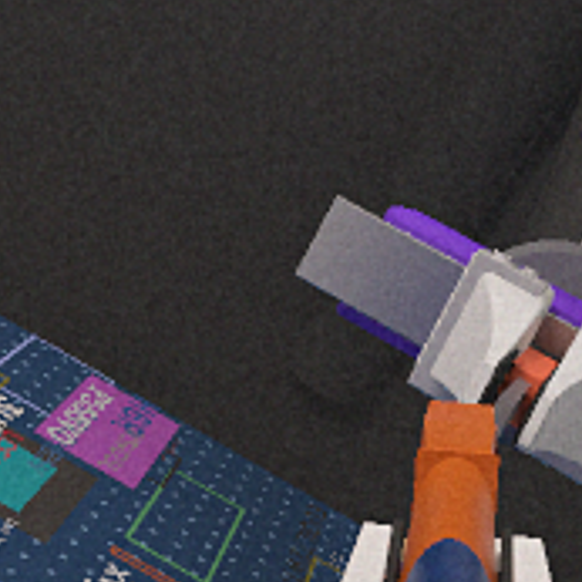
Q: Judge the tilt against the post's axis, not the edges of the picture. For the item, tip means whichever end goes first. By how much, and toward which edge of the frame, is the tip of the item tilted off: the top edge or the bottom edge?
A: 3.1° toward the top edge
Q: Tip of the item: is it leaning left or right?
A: Left.
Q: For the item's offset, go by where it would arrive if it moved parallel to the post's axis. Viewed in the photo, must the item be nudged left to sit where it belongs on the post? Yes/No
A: No
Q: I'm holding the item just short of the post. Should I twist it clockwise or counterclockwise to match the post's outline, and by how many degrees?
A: Clockwise, 24.0 degrees.
